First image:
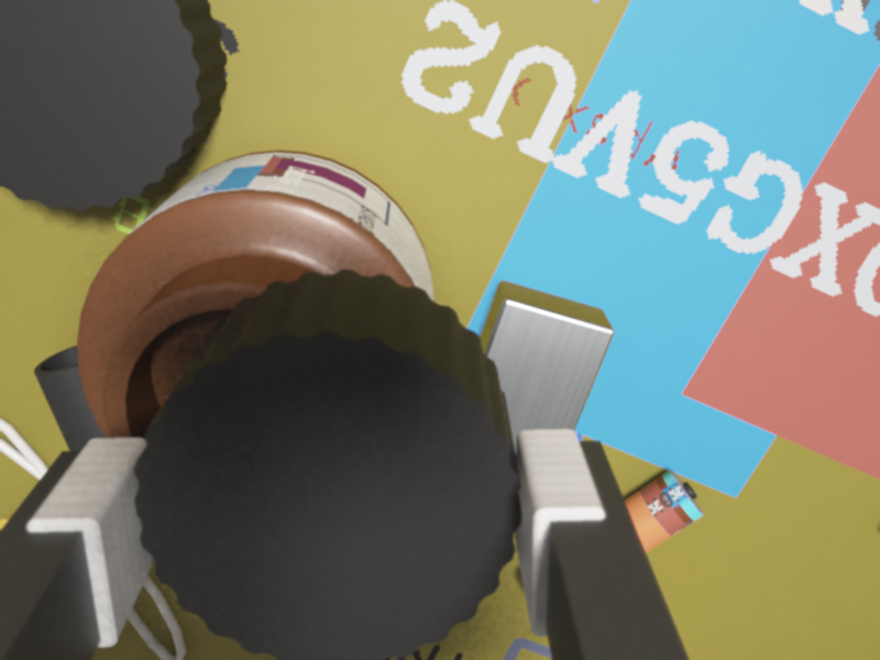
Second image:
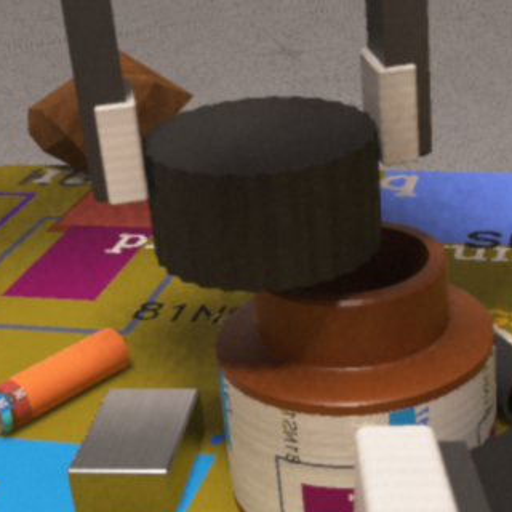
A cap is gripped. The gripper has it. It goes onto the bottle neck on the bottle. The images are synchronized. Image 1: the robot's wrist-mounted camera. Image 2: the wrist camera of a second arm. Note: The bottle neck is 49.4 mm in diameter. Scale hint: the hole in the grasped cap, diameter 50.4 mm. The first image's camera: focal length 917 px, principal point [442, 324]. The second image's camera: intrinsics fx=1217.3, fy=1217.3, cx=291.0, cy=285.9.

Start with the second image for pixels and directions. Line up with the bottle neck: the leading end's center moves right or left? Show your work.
Leading end at [268, 241], bottle neck at [348, 257]
Gap along the axis ≈ 8.5 mm
Pushed straight on, it lands at [271, 272]
Its miss has a component of 77.9 px left
Scale that way ≈ 4.01 px/mm
Offset = 77.9 / 4.01 = 19.4 mm
So: Right
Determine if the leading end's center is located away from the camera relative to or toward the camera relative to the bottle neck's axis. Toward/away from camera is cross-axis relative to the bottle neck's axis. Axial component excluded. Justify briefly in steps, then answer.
The second image: leading end at [268, 241], bottle neck at [348, 257]
The first image: leading end at [345, 424], bottle neck at [239, 414]
Let g be the gap along the axis, d the offset away from the second image's camera, and s the offset to the right in the second image
s ≈ -19.4 mm
In the second image it looks 5.3 mm out along the axis: 0.91 g + 0.42 d + 0.01 s = 5.3
In the first image it looks -4.9 mm out along the axis: 0.47 g + 0.85 d + 0.24 s = -4.9
Solving: g = 8.3 mm, d = -4.9 mm
So: Toward
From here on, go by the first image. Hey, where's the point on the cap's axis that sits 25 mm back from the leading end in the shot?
[330, 501]
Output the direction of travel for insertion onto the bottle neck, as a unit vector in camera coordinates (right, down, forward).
[-0.02, -0.35, 0.94]
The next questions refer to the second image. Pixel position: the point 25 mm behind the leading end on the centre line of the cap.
[260, 144]
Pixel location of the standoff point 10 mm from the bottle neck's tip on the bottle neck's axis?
[345, 221]
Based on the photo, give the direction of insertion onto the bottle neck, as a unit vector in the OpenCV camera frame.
[0.08, 0.89, 0.44]
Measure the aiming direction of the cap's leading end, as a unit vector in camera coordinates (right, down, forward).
[0.07, 0.89, 0.44]
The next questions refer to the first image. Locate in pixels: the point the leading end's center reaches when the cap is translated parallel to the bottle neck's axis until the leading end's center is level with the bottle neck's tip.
[349, 402]
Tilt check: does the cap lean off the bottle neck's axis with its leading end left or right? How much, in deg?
Right, 1 degree
